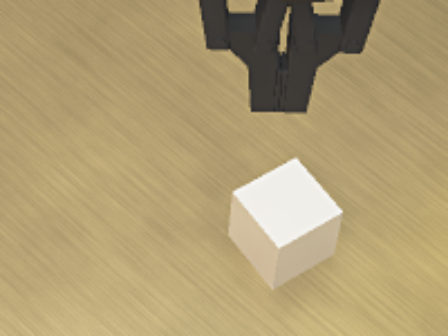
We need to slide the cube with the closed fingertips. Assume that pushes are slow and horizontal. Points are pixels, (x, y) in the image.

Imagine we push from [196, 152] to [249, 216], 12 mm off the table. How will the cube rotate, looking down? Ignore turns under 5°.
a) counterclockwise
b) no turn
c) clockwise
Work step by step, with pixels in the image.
In the image, it goes mostly down.
The center of mass is at [284, 223]. Projected to the push's height, it's at [283, 228].
The push's line passes left of the center of mass.
Pushing down, left of the center of mass, turns it counterclockwise.
Answer: a
